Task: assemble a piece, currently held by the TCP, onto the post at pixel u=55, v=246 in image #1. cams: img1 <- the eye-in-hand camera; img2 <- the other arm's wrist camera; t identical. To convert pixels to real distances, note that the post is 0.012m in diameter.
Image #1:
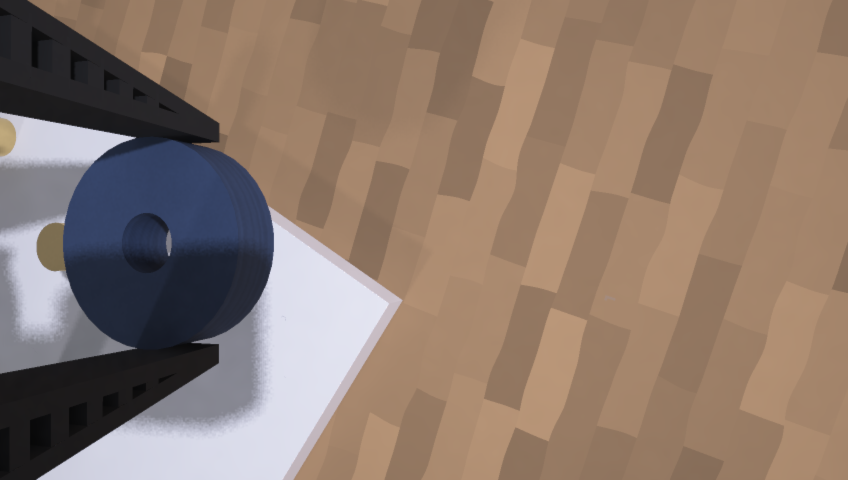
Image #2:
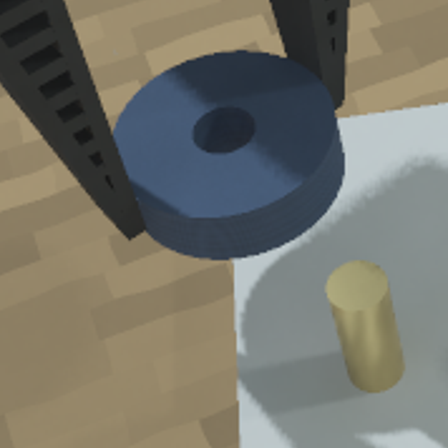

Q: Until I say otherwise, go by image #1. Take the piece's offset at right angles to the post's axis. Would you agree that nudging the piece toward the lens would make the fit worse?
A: Yes
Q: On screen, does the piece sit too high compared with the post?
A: Yes
